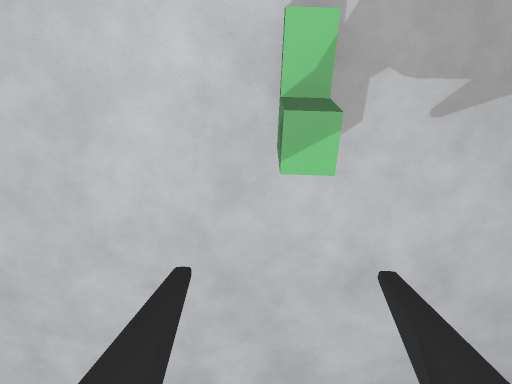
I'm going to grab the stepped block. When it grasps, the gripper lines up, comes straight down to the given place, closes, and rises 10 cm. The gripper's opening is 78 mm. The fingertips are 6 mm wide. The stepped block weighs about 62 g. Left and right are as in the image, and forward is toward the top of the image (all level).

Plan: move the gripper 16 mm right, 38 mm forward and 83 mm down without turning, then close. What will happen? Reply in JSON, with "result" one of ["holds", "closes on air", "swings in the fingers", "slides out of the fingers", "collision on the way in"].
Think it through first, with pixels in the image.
Open fingertips: [241, 129] and [372, 131]
Their height above the table: 27 mm
Way in: clear.
The fingers overlap it by 22 mm from their tips.
Width at the pads: 30 mm
Once gripped, the pads press on it head-on.
Weight: about 62 g
Center of mass: [305, 114], 8 mm horizontally from the middle of where it's gripped
The pads can hold that.
Answer: {"result": "holds"}
